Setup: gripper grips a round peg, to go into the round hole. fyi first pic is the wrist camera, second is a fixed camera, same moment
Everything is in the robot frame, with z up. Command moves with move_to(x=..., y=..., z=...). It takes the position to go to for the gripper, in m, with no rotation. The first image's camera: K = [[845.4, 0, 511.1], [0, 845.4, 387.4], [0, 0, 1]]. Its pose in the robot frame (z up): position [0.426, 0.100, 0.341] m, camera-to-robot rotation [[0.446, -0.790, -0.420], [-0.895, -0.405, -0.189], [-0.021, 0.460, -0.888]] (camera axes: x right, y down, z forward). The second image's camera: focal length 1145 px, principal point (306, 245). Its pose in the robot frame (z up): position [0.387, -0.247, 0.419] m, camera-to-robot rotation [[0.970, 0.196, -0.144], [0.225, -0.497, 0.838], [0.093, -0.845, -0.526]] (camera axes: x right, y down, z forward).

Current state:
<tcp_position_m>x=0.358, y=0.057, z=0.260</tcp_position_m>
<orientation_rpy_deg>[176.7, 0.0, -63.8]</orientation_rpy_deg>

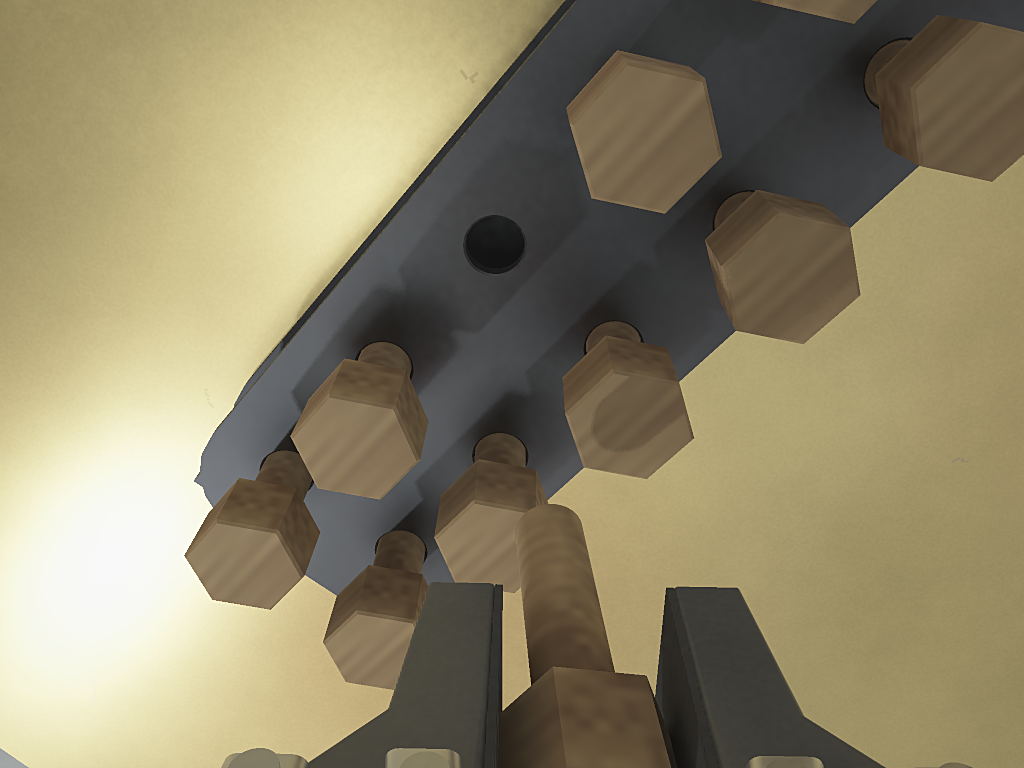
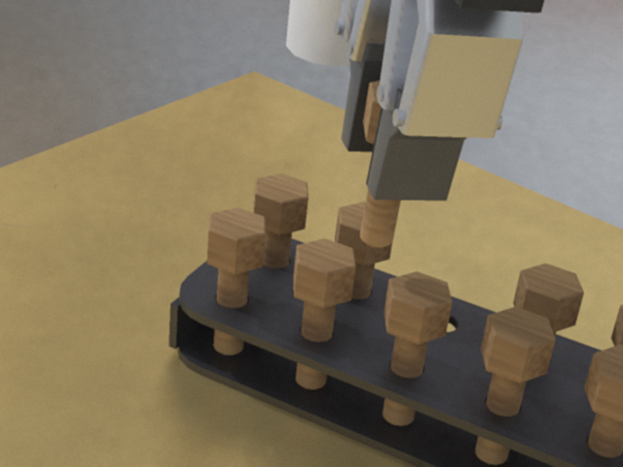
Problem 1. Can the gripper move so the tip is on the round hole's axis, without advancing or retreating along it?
move_to(x=0.383, y=0.080, z=0.260)

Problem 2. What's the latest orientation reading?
[176.7, 0.0, -63.8]
